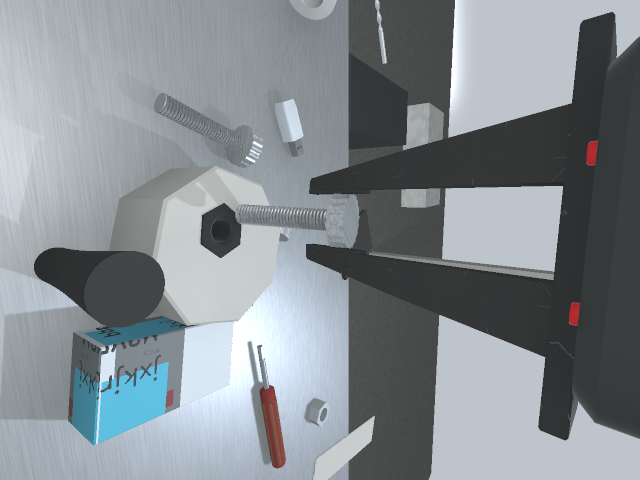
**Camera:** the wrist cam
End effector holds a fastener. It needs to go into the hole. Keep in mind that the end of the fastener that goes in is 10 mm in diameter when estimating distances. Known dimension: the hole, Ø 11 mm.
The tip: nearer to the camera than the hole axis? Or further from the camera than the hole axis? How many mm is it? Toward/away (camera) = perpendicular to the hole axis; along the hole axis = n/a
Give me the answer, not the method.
9.1 mm further
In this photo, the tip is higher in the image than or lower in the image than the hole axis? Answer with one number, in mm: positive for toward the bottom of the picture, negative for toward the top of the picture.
-8.6
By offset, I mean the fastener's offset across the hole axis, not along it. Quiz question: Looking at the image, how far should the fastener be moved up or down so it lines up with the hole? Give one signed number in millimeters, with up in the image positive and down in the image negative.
-8.6 mm
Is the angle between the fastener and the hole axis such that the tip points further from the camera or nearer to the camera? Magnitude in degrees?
12° nearer
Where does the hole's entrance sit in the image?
x=223, y=230
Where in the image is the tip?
x=241, y=214
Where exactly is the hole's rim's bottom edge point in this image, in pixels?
x=222, y=242
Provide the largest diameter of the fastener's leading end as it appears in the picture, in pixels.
19
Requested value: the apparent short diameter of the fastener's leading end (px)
12
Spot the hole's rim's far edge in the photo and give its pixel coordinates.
x=232, y=231
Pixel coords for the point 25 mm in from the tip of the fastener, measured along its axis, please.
x=285, y=217
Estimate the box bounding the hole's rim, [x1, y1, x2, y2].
[214, 219, 232, 242]
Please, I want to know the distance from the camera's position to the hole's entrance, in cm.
16.0 cm
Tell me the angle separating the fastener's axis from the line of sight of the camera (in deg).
54
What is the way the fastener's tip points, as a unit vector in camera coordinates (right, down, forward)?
[-0.92, -0.08, 0.38]
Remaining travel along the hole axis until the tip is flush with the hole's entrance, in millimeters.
1.1 mm
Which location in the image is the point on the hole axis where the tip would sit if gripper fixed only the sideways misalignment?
x=225, y=230
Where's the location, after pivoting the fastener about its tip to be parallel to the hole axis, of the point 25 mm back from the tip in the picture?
x=279, y=216
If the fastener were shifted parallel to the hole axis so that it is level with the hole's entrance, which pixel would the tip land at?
x=239, y=214
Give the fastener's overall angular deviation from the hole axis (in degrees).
12
